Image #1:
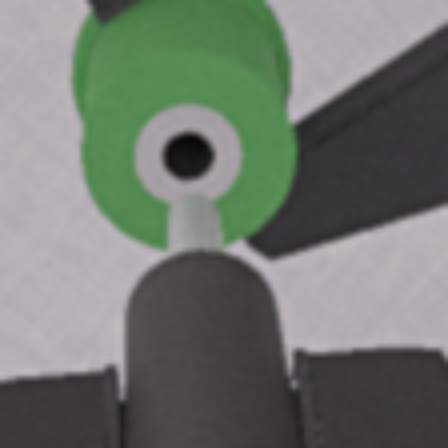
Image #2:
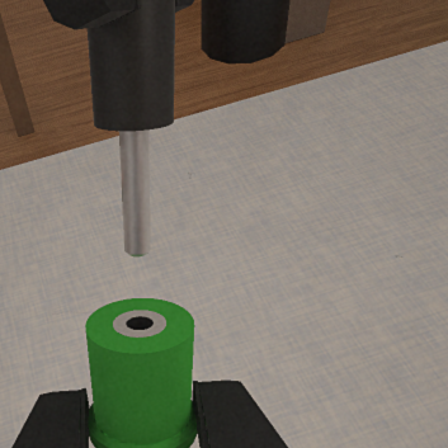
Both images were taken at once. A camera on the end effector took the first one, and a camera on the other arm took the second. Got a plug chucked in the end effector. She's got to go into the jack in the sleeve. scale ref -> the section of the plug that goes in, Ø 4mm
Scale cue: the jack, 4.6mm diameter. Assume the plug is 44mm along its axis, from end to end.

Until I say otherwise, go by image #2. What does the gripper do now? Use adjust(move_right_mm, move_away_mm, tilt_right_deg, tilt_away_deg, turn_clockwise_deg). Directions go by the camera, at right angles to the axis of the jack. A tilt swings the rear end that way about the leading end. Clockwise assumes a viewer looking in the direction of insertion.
adjust(0.0, 0.0, 0, 0, 0)
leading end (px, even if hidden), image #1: [193, 214]
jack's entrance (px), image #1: [188, 156]
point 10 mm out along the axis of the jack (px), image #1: [192, 202]
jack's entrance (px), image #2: [139, 323]
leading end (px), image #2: [137, 253]
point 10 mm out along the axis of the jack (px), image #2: [138, 267]
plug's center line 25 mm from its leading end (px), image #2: [131, 60]
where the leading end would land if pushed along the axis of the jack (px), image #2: [139, 323]
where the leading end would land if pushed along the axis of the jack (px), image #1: [188, 156]
